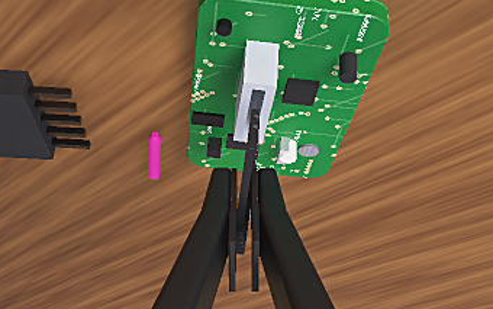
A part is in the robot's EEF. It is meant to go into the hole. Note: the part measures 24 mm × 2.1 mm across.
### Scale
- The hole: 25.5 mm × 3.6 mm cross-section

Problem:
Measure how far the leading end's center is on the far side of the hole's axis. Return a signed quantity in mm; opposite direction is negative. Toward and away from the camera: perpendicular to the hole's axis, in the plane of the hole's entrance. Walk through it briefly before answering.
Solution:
Leading end at [255, 130], hole at [253, 115]
Gap along the axis ≈ 7.4 mm
Pushed straight in, it lands at [256, 107]
Its miss has a component of 7.9 px toward the camera
Scale that way ≈ 1.93 px/mm
Offset = 7.9 / 1.93 = 4.1 mm
Final answer: -4.1
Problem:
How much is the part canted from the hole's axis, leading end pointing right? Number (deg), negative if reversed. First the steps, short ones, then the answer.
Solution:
Leading end at [255, 130]
30 mm back along its center line: [241, 232]
If it were straight, that would be at [249, 231]
The difference has a component of 8.0 px left
At about 3.88 px/mm, that's 8.0 / 3.88 = 2.1 mm
Its rear end leans asin(2.1 / 30) = 4° that way, so its leading end points right
Final answer: +4
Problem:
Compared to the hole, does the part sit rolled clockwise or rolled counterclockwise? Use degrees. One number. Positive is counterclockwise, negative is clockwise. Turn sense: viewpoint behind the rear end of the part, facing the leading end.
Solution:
+6
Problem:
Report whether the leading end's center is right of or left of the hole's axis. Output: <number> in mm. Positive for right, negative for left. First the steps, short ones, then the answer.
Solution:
Leading end at [255, 130], hole at [253, 115]
Gap along the axis ≈ 7.4 mm
Pushed straight in, it lands at [256, 107]
Its miss has a component of 2.7 px right
Scale that way ≈ 3.57 px/mm
Offset = 2.7 / 3.57 = 0.8 mm
Final answer: +0.8
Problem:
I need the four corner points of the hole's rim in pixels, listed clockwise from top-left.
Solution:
[252, 89], [265, 90], [254, 138], [242, 137]
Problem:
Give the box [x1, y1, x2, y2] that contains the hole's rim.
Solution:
[242, 89, 265, 138]
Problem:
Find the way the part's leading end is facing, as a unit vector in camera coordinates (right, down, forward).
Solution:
[0.12, -0.92, 0.37]
